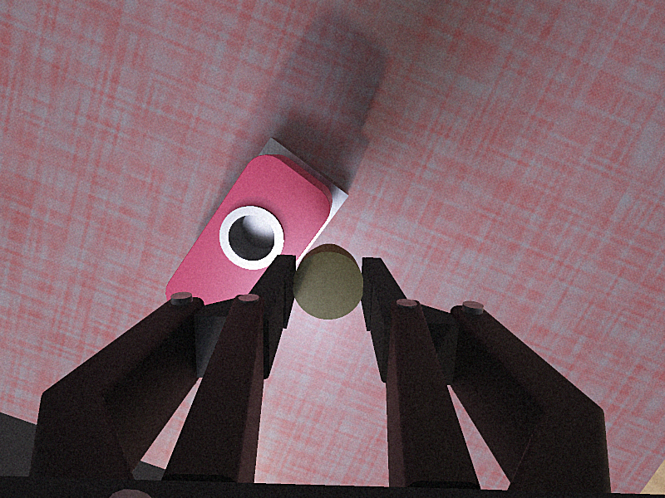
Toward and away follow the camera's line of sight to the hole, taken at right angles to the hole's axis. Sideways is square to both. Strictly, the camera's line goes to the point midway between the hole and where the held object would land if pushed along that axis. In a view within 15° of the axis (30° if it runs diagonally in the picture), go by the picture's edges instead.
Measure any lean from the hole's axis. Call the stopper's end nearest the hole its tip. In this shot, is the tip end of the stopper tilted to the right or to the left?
It's tilted to the left.

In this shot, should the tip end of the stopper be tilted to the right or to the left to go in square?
It should be tilted to the right.

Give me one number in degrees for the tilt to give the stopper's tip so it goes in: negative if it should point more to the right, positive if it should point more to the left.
-2°

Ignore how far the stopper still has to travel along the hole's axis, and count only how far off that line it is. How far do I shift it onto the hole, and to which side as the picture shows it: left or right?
35 mm to the left

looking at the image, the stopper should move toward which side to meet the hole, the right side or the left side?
the left side

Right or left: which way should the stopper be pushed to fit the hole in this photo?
It should be pushed to the left.
